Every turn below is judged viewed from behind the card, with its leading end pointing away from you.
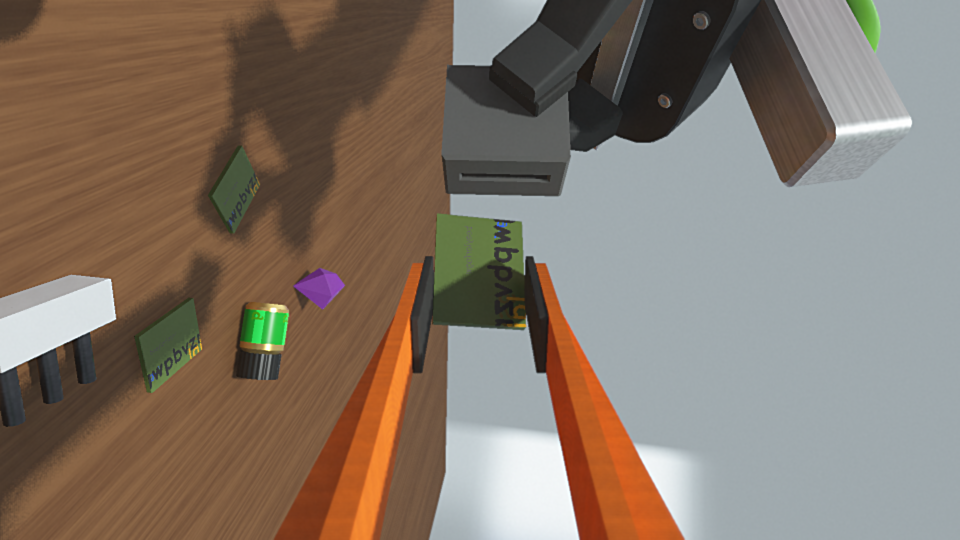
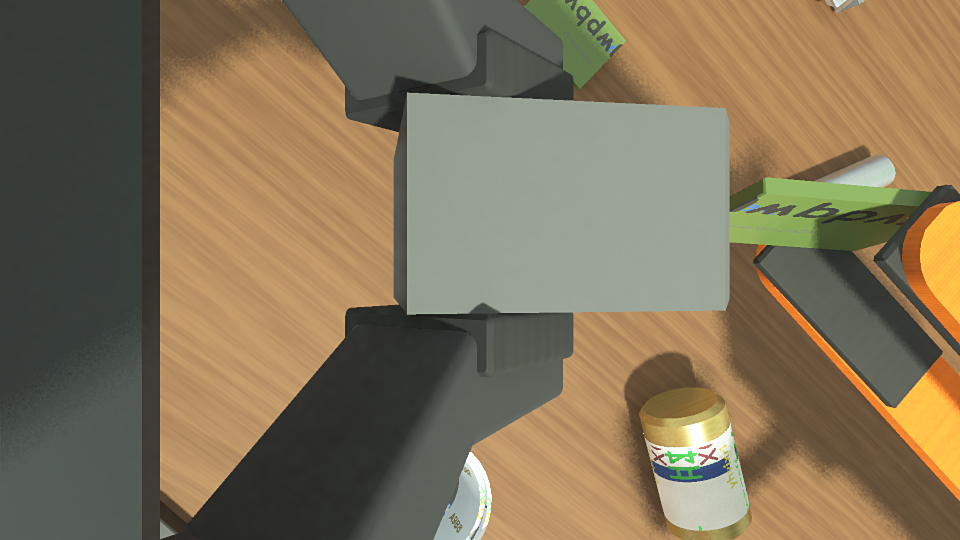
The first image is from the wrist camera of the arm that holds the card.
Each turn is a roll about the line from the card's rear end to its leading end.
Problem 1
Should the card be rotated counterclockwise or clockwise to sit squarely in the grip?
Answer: Counterclockwise
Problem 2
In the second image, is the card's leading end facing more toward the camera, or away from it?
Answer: Toward
